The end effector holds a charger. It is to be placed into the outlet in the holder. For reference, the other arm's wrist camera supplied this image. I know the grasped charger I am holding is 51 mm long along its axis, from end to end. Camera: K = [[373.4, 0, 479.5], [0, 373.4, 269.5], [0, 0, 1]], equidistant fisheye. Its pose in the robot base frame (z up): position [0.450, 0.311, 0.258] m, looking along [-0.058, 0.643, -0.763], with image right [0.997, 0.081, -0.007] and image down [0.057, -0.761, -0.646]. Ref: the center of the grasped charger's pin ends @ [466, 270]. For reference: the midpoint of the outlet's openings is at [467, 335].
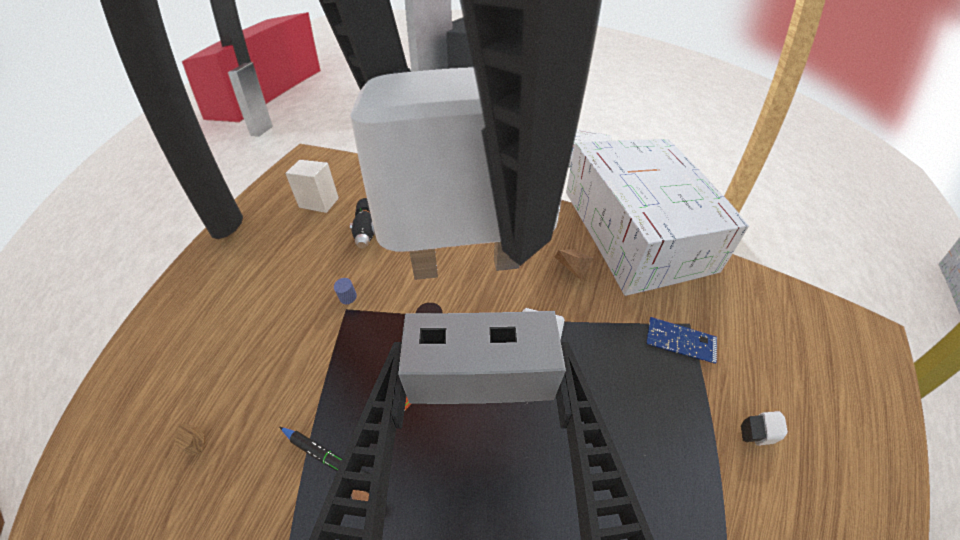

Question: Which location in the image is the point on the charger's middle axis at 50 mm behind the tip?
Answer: [461, 87]
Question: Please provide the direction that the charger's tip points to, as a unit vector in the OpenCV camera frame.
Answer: [0.00, 0.69, 0.72]
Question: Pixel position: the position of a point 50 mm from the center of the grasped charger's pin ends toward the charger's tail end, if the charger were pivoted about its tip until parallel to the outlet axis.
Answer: [461, 86]
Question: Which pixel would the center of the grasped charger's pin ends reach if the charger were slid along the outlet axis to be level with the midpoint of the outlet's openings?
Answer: [468, 323]
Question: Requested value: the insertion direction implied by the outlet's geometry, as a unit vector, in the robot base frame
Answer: [0.00, -0.07, -1.00]
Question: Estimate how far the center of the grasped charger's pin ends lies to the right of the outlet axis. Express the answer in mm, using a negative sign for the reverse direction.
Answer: 0.3
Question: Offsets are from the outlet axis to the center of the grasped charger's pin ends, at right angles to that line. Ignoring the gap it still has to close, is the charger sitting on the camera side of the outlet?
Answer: No
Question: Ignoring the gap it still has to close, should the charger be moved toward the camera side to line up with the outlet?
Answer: Yes
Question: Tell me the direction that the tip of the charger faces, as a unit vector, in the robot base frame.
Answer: [-0.01, -0.06, -1.00]
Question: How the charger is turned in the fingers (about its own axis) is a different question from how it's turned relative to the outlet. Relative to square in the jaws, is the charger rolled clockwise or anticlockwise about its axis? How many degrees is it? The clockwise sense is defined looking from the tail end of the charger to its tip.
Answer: Clockwise, 32 degrees
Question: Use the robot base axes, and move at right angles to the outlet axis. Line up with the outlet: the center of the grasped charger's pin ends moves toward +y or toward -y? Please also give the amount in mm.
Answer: -y, 4.8 mm
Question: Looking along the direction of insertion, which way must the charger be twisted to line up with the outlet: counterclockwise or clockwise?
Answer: clockwise
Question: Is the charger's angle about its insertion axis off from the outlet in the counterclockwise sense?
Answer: Yes.
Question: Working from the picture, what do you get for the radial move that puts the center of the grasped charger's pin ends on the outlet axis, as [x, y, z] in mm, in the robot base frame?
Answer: [0.4, -4.8, 0.3]
